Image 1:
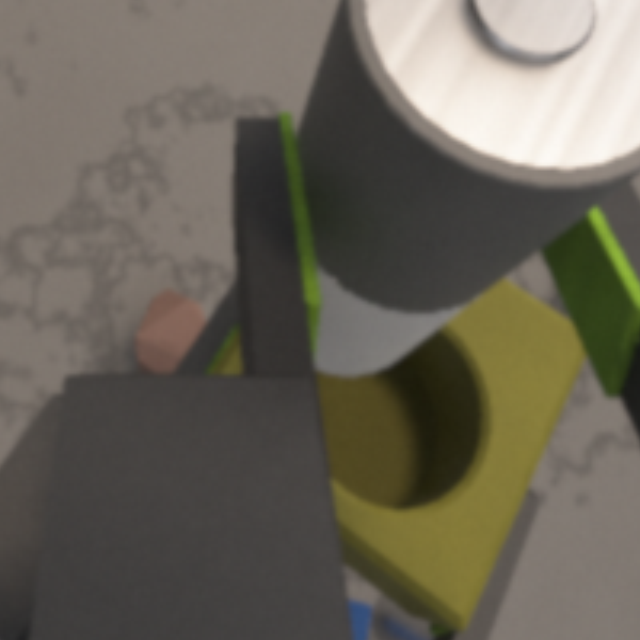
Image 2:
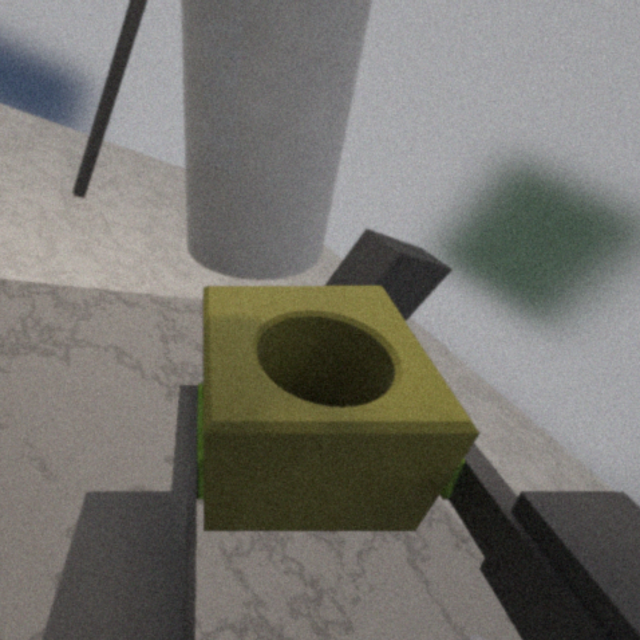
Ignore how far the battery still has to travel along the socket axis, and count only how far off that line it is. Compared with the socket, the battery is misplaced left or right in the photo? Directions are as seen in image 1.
Left
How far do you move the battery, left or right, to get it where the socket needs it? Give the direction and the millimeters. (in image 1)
8.8 mm right
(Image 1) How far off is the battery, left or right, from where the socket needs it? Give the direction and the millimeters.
8.8 mm left
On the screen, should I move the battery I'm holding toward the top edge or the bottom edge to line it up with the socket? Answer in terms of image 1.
bottom
